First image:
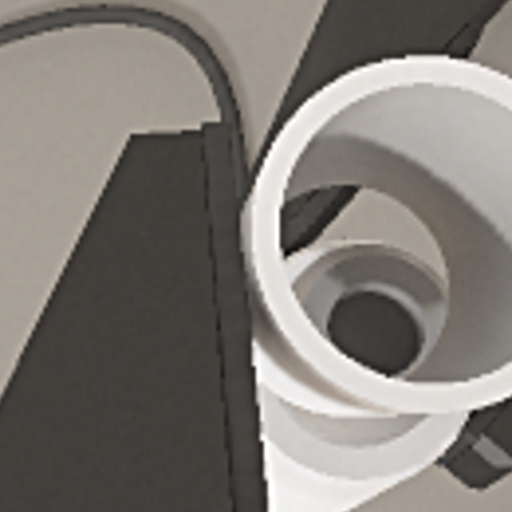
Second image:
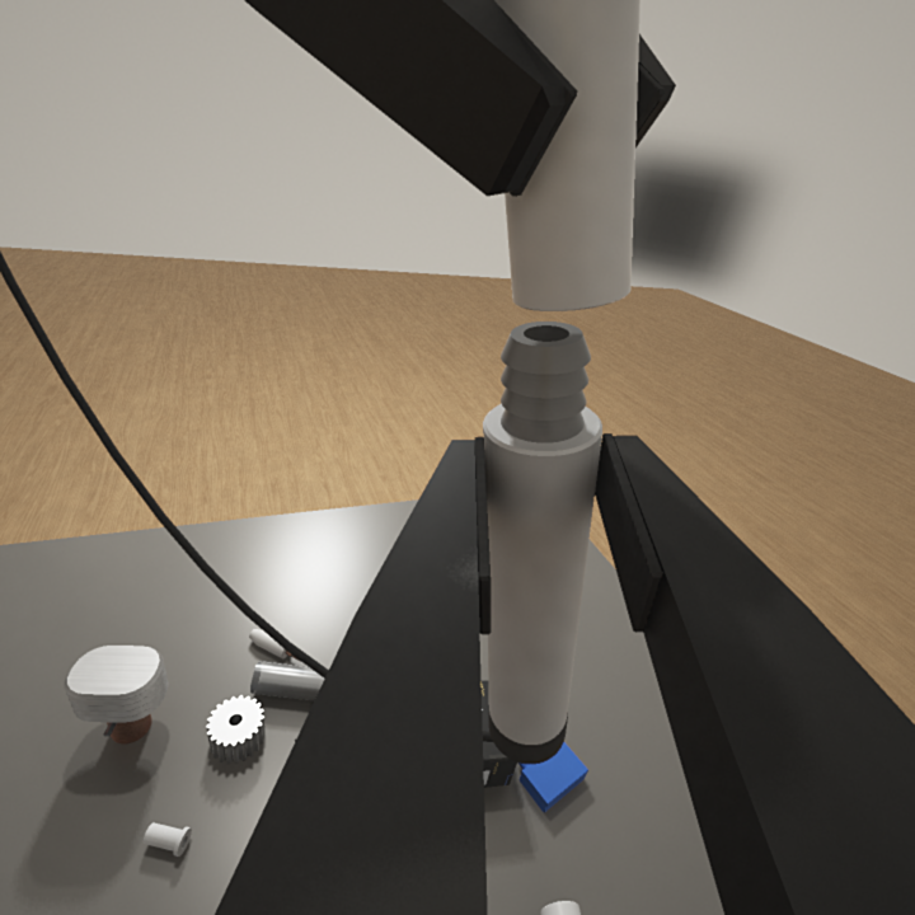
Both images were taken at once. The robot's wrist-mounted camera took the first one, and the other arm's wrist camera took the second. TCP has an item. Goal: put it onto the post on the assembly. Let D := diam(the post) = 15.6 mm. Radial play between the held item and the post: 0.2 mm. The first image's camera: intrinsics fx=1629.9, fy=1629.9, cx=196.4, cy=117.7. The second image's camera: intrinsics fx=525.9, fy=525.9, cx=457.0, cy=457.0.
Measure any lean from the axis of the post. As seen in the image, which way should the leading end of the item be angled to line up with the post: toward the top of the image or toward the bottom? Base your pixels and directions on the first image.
bottom

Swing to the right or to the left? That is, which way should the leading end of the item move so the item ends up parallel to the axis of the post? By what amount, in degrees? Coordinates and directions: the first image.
1 deg right

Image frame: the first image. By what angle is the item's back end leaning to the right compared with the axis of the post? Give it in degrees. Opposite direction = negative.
1

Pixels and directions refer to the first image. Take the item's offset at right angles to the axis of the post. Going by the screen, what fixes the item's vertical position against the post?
Bring it lower
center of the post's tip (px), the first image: (376, 329)
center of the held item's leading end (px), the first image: (344, 289)
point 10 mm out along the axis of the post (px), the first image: (391, 307)
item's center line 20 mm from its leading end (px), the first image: (381, 264)
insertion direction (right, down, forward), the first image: [-0.01, 0.28, 0.96]
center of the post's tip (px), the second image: (546, 333)
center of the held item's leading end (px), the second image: (570, 295)
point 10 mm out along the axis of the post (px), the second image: (549, 272)
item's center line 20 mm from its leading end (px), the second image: (567, 156)
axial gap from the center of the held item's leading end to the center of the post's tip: 0.6 cm
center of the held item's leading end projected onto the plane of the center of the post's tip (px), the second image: (567, 331)
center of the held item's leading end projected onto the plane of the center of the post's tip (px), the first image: (337, 303)

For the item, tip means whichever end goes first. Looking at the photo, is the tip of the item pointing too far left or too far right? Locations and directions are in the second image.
It's pointing too far right.
